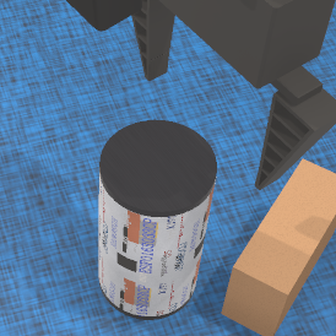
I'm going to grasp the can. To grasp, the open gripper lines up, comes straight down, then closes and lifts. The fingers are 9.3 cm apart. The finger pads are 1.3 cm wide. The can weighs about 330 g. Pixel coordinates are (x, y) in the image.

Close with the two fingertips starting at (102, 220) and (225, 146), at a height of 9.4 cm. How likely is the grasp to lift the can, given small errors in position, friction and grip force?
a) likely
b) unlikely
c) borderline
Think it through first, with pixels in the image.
Way in: clear.
The fingers overlap it by 2.8 cm from their tips.
Width at the pads: 6.5 cm
Once gripped, the pads press on it head-on.
Weight: about 330 g
Center of mass: (152, 226), 0.3 cm horizontally from the middle of where it's gripped
The pads can hold that.
Answer: a
